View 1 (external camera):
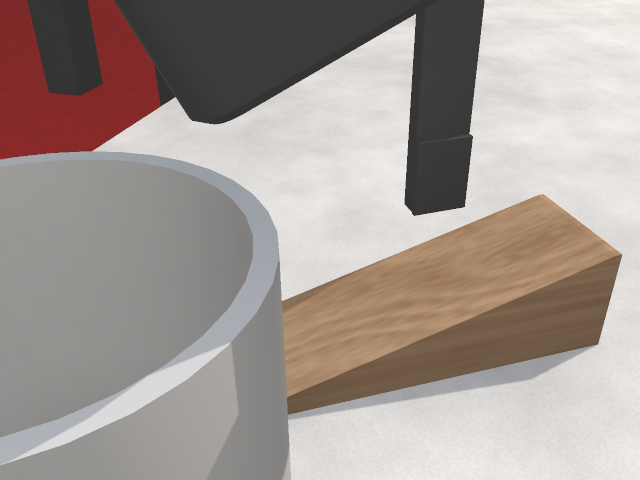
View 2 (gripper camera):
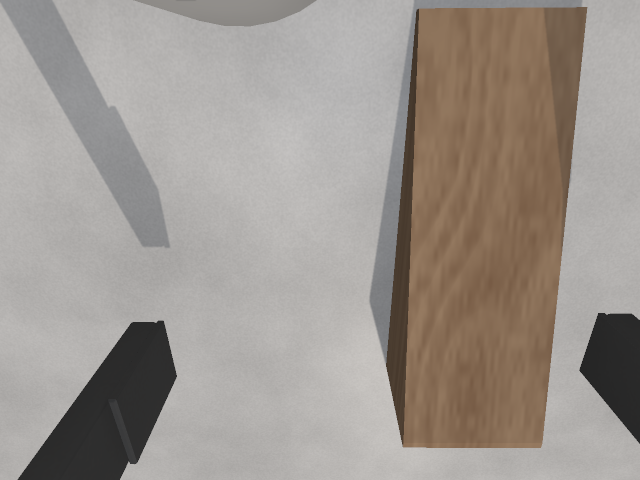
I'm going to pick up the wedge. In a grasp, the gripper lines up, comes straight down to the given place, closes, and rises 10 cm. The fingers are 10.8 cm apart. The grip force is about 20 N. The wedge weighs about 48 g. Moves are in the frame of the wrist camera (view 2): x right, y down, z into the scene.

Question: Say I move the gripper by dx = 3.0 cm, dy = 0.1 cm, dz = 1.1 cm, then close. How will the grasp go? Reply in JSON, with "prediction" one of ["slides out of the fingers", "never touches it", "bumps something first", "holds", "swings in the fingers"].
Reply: {"prediction": "holds"}
